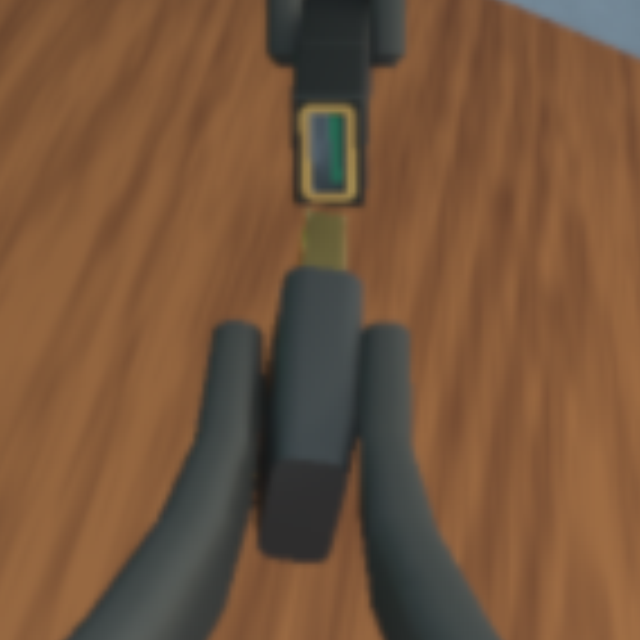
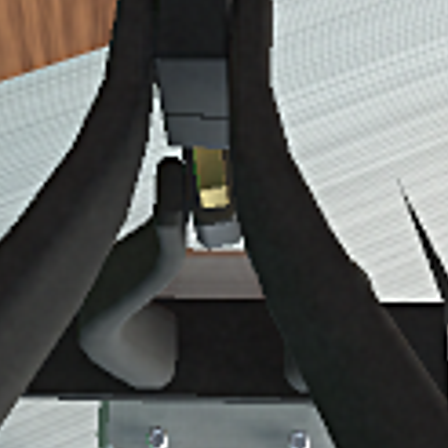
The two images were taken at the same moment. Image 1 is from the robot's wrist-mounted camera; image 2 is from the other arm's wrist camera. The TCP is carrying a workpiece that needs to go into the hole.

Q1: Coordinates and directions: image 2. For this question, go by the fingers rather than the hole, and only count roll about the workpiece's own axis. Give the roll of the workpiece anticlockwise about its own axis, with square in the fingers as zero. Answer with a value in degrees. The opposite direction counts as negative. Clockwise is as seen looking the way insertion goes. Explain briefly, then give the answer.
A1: Across its tip, its midline runs from [192, 153] to [221, 148]
Square in the fingers, that would run from [192, 151] to [221, 151]
So it's rolled about 10° clockwise
Answer: -10
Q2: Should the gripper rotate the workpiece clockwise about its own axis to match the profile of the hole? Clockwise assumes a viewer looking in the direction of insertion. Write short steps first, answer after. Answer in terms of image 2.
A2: Across its tip, its midline runs from [192, 153] to [221, 148]
Matched to the hole, that would run from [192, 151] to [221, 151]
So it's rolled about 10° clockwise
Answer: no
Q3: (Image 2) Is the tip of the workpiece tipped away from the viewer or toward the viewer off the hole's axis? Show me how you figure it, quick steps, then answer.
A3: Tip at [207, 151]
30 mm back along its center line: [214, 194]
If it were straight, that would be at [212, 205]
The difference has a component of 10.1 px away from the viewer
At about 5.69 px/mm, that's 10.1 / 5.69 = 1.8 mm
Its rear end leans asin(1.8 / 30) = 3° that way, so its tip points toward the viewer
Answer: toward
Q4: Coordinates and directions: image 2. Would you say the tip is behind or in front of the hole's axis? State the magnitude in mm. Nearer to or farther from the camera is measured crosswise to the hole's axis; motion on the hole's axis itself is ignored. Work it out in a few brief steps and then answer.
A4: Image 2: tip at [207, 151], hole at [202, 91]
Image 1: tip at [318, 251], hole at [328, 153]
Let g be the gap along the axis, d the offset away from image 2's camera, and s the offset to the right in image 2
s ≈ -0.2 mm
In image 2 it looks 9.2 mm out along the axis: 0.35 g - 0.94 d = 9.2
In image 1 it looks 11.2 mm out along the axis: 0.55 g + 0.83 d + 0.03 s = 11.2
Solving: g = 22.5 mm, d = -1.4 mm
Answer: in front, 1.4 mm
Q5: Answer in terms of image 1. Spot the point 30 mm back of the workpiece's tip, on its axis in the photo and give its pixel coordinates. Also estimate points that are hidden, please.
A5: [306, 451]
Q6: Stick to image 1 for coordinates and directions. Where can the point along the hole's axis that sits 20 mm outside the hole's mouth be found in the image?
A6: [319, 248]
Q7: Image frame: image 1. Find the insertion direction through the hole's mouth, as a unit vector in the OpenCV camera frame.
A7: [0.06, -0.53, 0.85]
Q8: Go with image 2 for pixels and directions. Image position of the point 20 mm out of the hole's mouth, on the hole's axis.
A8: [207, 137]
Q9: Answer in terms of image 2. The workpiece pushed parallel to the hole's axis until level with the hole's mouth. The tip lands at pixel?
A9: [202, 100]
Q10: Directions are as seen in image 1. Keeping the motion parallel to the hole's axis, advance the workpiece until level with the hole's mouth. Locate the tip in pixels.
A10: [327, 144]
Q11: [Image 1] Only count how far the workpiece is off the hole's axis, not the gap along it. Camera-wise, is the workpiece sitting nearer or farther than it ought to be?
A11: nearer
